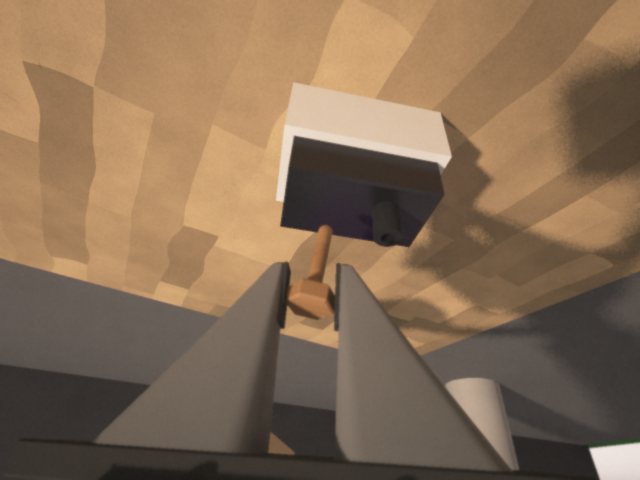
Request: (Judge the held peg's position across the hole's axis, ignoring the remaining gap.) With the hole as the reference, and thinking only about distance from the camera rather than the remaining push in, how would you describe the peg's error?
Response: Closer to the camera than the target

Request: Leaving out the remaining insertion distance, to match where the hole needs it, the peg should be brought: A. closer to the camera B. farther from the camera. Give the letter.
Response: B

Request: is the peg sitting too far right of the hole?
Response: no

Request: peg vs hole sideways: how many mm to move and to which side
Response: 19 mm, right

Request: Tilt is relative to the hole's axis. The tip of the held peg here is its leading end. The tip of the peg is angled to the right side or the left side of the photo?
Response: It is angled to the right side.

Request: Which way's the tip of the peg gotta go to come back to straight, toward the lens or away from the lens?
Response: Toward
